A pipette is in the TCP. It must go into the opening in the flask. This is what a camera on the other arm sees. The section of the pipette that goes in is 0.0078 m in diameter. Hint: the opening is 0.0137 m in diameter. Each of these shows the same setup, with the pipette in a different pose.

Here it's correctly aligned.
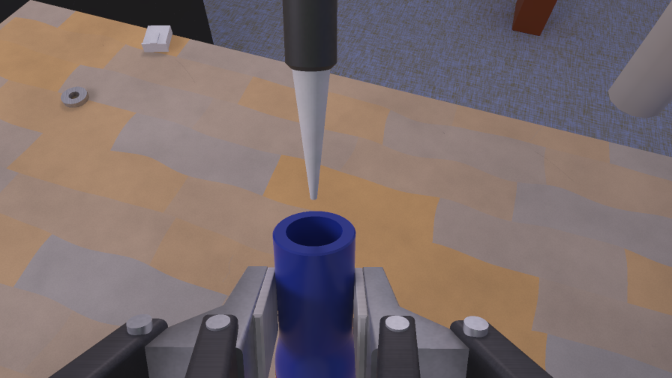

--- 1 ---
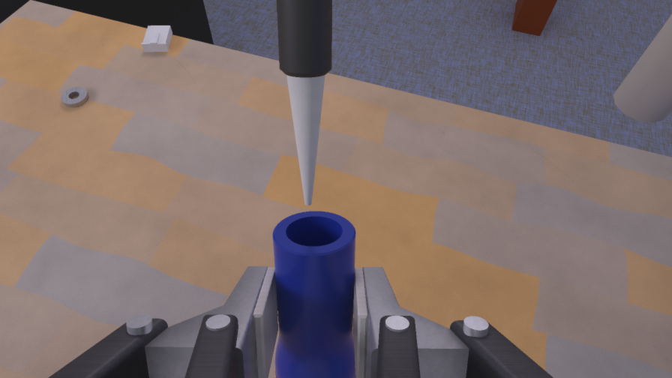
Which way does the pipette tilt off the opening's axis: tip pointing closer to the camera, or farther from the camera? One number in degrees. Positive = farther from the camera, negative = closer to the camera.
0
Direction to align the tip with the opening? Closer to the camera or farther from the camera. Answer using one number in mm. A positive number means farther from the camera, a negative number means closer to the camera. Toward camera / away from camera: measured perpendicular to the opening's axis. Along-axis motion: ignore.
1
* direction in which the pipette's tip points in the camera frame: [-0.01, 0.90, 0.44]

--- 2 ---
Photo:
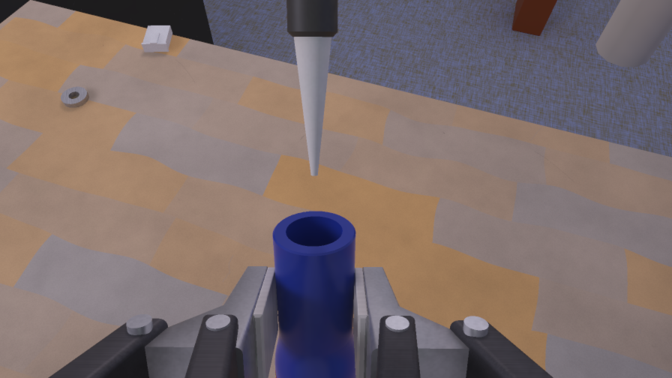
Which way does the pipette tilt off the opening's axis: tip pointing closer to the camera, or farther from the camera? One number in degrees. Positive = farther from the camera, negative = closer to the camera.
-8
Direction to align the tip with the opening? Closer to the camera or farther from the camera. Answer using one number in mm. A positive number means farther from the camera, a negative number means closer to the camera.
-1
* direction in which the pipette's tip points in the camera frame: [0.00, 0.95, 0.31]

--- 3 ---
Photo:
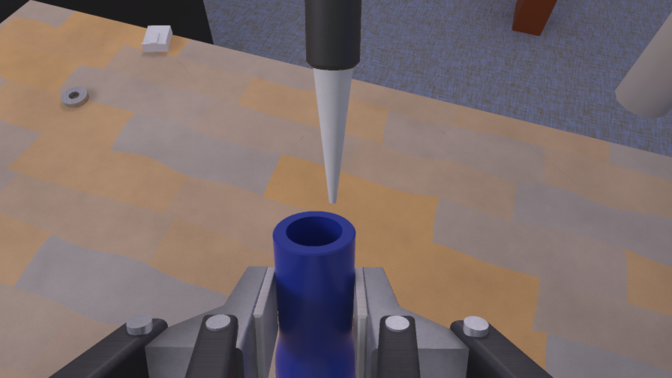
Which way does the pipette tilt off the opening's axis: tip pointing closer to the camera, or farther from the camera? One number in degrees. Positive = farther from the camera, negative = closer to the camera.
0
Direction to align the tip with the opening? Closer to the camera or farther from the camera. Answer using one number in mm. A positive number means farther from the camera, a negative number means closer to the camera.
4
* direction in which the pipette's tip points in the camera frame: [-0.01, 0.90, 0.44]

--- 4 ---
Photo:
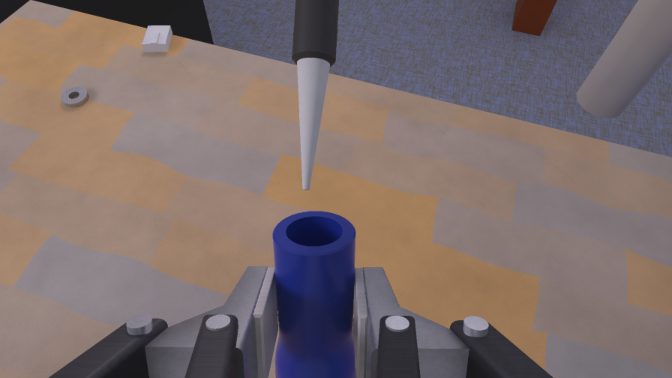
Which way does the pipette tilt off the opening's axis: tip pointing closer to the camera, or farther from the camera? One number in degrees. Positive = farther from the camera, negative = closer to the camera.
-31
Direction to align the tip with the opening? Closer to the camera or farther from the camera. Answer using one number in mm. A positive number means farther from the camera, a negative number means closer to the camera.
0
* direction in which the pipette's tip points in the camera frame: [-0.05, 0.99, -0.09]

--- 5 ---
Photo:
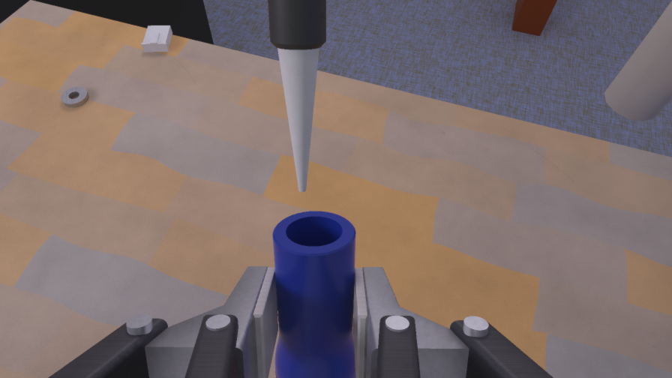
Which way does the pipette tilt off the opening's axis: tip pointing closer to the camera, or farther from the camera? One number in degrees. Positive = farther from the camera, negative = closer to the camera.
-1
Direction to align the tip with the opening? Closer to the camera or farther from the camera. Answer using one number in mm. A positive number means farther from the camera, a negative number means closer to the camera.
5
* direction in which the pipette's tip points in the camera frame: [-0.01, 0.91, 0.42]

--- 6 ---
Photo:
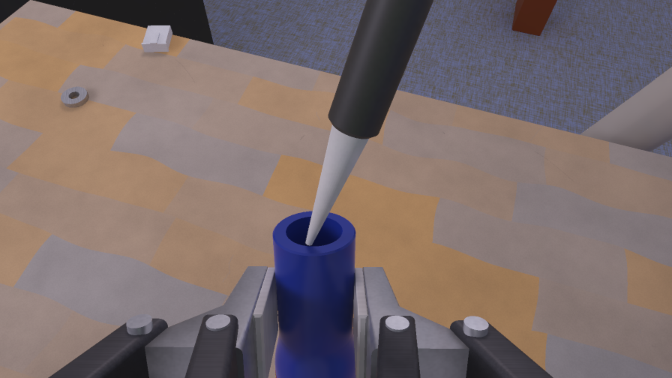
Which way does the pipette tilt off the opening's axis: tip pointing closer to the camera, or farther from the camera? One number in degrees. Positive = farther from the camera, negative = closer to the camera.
7
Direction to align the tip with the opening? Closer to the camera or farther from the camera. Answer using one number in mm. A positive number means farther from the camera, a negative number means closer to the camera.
6
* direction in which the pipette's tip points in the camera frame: [-0.31, 0.81, 0.50]

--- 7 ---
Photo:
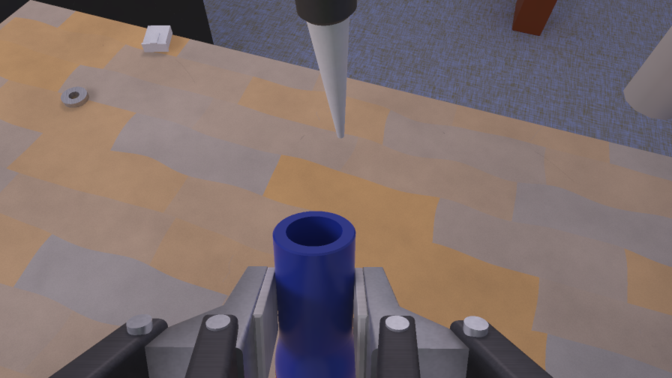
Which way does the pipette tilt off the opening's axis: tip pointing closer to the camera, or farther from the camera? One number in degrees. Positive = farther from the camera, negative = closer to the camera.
25
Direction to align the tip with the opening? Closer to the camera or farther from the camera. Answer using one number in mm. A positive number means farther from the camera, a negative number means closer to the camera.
-4
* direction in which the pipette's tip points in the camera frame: [0.08, 0.63, 0.77]
